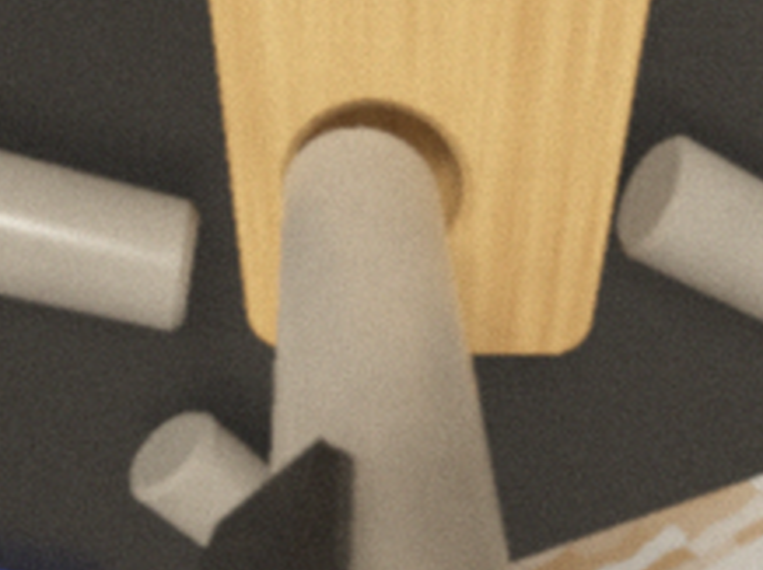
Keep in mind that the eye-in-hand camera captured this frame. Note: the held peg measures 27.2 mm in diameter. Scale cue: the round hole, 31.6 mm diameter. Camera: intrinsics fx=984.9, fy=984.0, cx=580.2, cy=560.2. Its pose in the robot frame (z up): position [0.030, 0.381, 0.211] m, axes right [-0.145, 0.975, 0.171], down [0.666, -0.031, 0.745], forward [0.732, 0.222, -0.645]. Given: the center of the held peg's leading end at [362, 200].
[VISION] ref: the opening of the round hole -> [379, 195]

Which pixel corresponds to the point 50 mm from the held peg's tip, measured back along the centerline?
[375, 368]

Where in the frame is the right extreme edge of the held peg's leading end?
[428, 200]

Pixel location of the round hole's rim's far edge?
[383, 270]

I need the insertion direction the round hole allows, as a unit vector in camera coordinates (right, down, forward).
[-0.17, -0.75, 0.64]

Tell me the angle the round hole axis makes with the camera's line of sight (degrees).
28°

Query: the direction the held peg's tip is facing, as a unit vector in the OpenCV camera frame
[-0.18, -0.72, 0.67]

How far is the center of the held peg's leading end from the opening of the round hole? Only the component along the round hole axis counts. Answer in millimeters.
8.7 mm

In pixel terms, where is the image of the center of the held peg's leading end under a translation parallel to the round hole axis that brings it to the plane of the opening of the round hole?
[361, 176]

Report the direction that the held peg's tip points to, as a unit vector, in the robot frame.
[0.03, -0.01, -1.00]

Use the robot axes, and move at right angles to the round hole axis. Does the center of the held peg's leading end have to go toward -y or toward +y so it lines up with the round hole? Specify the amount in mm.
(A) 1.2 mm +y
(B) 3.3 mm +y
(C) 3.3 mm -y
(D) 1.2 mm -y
B

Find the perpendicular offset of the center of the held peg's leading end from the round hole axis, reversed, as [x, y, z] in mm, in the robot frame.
[3.5, 3.3, 0.0]

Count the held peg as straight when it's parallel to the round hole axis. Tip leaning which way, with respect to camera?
Away from the camera.

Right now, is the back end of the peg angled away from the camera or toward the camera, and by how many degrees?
Toward the camera, 2 degrees

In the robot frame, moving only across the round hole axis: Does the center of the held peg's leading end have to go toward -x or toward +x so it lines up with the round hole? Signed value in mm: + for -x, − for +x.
-3.5

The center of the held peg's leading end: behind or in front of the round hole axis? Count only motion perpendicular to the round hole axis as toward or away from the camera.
In front

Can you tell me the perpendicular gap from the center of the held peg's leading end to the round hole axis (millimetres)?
4.8 mm

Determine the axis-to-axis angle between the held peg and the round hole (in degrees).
2°
